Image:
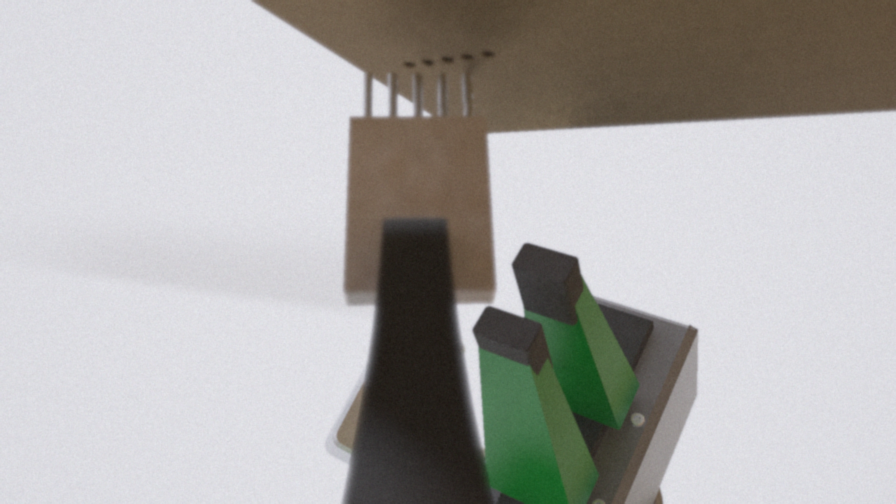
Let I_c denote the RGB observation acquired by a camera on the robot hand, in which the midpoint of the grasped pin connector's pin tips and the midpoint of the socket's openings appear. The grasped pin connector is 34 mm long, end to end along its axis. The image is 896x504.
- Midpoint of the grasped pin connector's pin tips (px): (417, 75)
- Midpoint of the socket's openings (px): (447, 60)
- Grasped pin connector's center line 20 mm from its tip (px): (419, 198)
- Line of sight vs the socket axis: 67°
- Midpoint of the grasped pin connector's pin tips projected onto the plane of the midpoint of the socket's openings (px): (420, 63)
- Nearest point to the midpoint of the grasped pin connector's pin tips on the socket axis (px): (444, 72)
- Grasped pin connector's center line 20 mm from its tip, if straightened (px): (387, 209)

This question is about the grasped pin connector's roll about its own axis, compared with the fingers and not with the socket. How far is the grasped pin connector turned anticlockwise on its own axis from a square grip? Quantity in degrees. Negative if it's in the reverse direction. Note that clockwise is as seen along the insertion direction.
0

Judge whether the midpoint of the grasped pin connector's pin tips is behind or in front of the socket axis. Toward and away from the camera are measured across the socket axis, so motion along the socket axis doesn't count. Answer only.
Behind

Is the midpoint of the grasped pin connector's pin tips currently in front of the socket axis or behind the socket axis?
Behind

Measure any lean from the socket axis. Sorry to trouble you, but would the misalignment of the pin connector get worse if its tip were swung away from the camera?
Yes

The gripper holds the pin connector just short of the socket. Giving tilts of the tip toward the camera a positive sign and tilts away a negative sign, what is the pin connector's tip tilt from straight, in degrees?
-17°

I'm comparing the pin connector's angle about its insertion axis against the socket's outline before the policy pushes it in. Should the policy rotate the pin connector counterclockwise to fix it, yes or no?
Yes.

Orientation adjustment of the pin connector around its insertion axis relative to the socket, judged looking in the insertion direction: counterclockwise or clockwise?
counterclockwise

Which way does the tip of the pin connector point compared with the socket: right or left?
Left

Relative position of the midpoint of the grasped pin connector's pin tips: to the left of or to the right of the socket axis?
Left
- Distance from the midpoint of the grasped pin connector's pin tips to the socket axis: 4.9 mm
